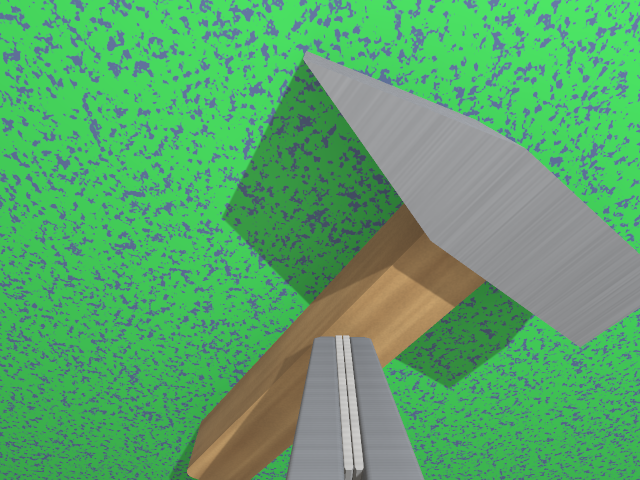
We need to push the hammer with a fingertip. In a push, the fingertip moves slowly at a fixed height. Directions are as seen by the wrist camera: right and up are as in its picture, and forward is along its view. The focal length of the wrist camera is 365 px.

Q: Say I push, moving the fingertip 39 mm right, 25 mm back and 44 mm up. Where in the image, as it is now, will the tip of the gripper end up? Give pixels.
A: (495, 207)

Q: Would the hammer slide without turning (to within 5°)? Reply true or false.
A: false
